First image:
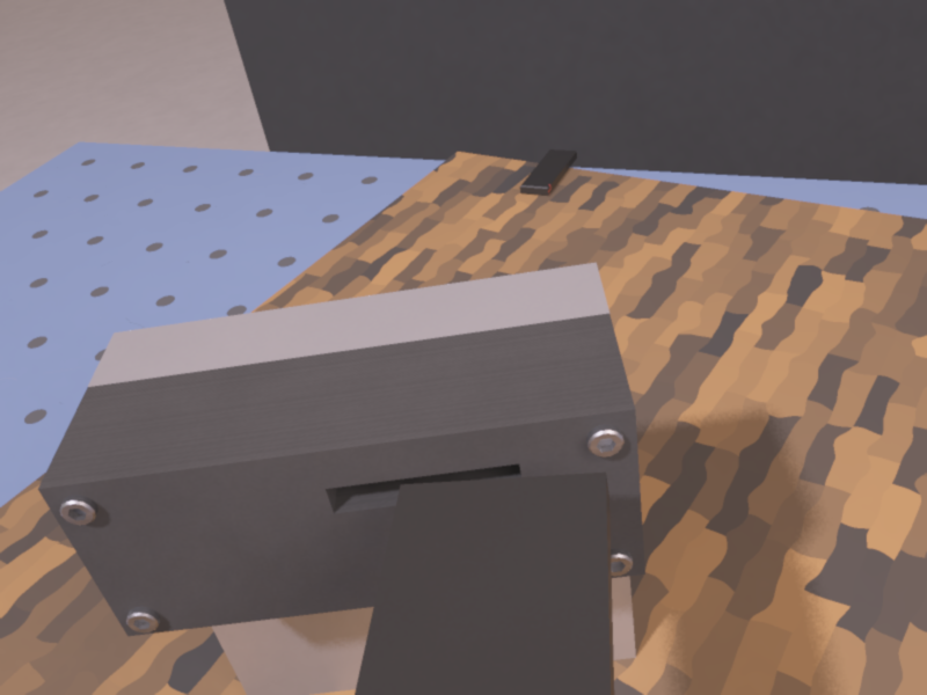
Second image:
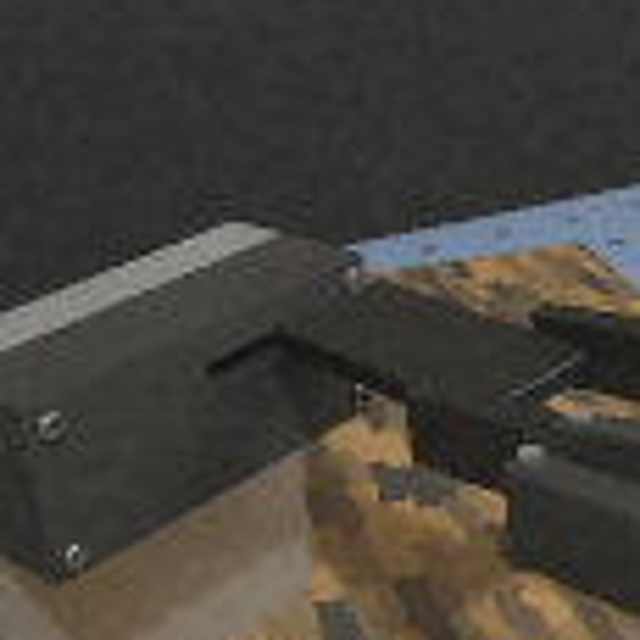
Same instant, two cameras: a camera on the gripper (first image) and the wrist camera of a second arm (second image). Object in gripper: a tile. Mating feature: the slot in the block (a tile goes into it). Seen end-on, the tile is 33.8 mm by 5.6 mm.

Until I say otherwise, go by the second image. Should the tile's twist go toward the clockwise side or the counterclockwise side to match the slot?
clockwise

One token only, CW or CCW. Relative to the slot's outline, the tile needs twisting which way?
CW

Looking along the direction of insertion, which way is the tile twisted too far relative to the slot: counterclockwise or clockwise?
counterclockwise

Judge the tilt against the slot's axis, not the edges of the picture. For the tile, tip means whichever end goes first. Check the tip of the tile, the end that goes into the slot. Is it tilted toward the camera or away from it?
Away from it

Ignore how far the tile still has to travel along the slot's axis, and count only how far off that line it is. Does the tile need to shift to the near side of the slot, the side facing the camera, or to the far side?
near

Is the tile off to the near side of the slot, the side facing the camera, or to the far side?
far

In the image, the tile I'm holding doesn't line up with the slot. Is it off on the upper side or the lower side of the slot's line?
upper

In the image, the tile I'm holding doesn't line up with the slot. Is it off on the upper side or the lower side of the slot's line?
upper

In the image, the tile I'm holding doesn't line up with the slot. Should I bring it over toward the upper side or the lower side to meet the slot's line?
lower

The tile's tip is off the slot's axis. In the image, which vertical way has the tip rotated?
Up

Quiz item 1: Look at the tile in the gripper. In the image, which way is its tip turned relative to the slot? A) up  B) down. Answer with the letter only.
A
